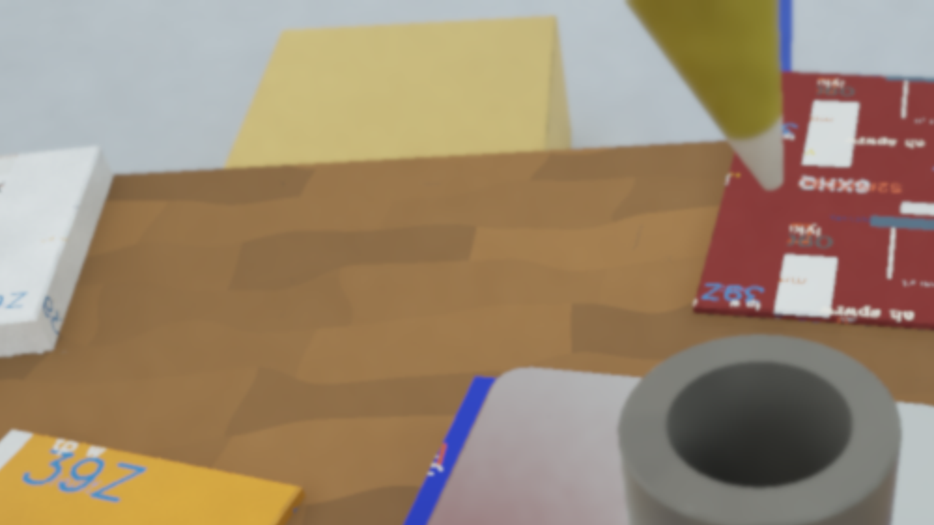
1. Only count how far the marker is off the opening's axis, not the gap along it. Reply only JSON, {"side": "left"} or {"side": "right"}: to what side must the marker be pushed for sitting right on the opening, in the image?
{"side": "left"}
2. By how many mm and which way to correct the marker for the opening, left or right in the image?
1.2 mm left
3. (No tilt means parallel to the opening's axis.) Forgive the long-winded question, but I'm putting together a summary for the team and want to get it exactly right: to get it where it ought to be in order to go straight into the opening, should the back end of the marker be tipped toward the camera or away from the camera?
Away
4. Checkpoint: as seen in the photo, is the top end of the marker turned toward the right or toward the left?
left
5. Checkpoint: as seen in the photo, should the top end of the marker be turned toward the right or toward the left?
right
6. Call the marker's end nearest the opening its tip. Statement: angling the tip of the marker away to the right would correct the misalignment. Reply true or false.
false
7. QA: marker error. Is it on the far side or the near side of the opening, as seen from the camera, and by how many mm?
Far side, 4.6 mm
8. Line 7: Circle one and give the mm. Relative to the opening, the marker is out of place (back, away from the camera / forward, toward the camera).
Back, away from the camera, 4.6 mm
